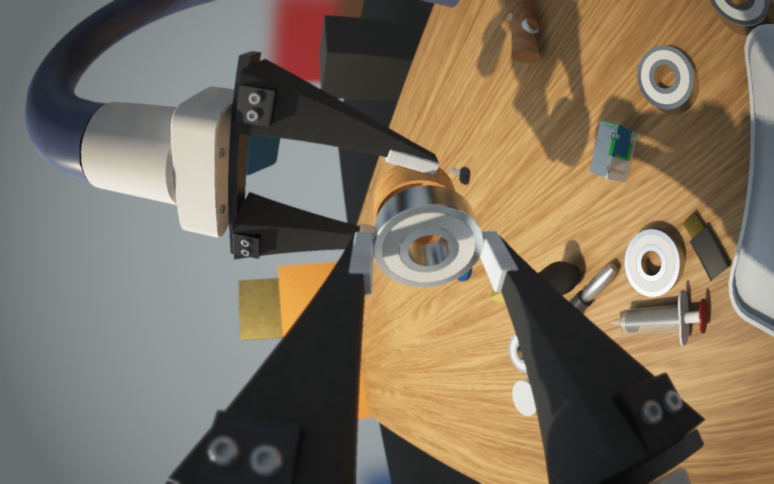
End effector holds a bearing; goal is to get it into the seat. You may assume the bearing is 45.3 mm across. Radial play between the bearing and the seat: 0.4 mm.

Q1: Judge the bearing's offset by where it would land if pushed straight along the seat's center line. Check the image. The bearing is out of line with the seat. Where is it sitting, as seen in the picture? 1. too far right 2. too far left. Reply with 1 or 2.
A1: 1

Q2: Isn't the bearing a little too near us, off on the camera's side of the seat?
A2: Yes

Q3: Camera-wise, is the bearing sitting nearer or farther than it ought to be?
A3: nearer
